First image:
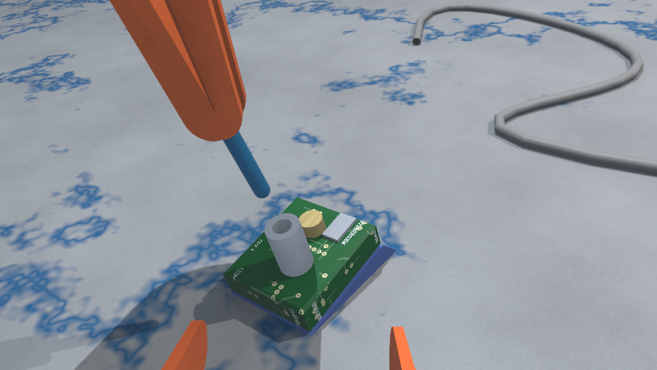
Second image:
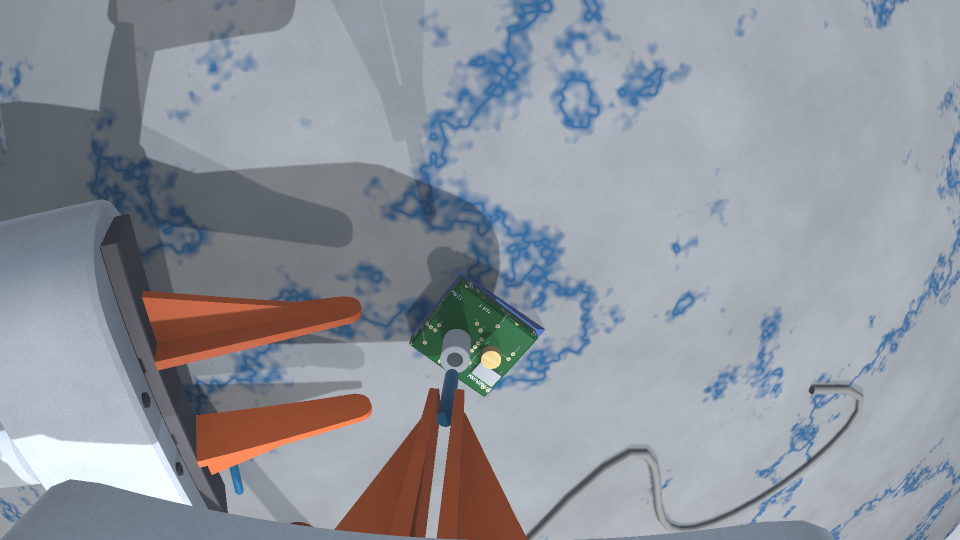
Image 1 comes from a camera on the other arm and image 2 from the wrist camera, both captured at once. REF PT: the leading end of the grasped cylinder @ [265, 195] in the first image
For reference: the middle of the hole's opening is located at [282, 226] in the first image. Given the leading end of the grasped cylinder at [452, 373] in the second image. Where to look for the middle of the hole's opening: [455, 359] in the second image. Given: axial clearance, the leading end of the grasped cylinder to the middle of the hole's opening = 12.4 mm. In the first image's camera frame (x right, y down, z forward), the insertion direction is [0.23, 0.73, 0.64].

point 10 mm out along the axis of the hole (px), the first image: [271, 201]
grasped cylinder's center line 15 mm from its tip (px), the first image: [241, 154]
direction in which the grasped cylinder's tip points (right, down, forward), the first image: [0.33, 0.71, 0.62]
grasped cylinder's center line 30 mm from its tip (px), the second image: [446, 412]
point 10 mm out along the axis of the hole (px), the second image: [453, 373]
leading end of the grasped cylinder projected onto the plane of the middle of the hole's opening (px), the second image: [454, 356]
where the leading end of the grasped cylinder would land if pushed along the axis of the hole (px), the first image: [278, 227]
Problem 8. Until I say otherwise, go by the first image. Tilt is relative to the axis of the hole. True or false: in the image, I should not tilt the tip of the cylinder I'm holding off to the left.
False
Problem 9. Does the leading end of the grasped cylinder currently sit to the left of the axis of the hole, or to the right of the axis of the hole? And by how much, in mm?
left, 1.1 mm
